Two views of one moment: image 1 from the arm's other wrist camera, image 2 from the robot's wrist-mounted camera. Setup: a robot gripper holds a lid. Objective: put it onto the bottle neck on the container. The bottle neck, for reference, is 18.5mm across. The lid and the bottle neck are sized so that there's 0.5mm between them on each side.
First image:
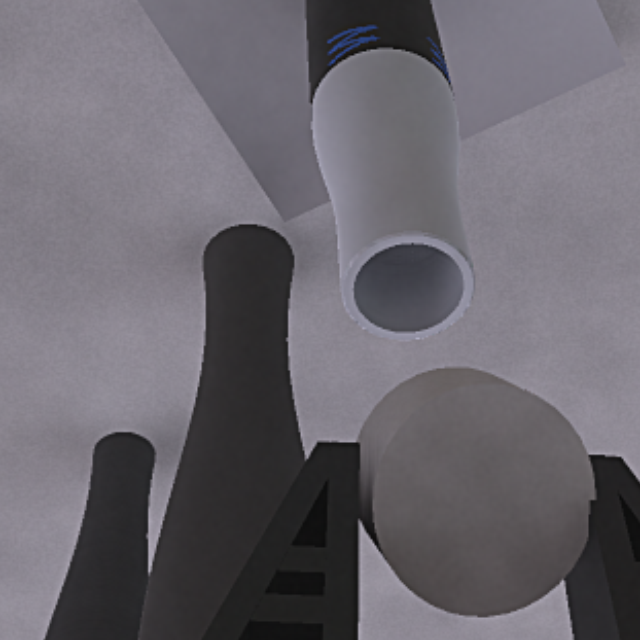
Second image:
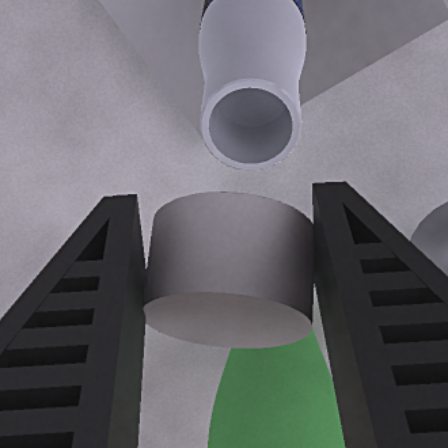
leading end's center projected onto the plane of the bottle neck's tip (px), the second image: (239, 126)

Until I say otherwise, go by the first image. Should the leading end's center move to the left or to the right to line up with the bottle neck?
left

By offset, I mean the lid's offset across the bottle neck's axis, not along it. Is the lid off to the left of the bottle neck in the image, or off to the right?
It's off to the right.
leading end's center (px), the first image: (453, 471)

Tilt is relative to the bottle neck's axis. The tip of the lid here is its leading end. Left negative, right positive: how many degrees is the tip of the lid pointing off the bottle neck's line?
-11°

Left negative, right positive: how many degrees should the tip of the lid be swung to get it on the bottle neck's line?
11°
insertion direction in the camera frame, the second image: [0.03, -0.49, 0.87]
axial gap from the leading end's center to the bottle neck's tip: 34 mm
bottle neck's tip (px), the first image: (408, 288)
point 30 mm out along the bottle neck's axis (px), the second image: (248, 212)
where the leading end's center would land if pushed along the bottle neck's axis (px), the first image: (423, 289)
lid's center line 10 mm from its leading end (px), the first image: (475, 490)
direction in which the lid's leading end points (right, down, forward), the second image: [0.08, -0.89, 0.45]
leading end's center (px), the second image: (234, 227)
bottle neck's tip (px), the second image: (250, 126)
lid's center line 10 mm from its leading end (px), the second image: (228, 292)

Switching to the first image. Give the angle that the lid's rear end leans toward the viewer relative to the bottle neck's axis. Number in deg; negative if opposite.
32

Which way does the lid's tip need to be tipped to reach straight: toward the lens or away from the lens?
Toward the lens, by 32°.
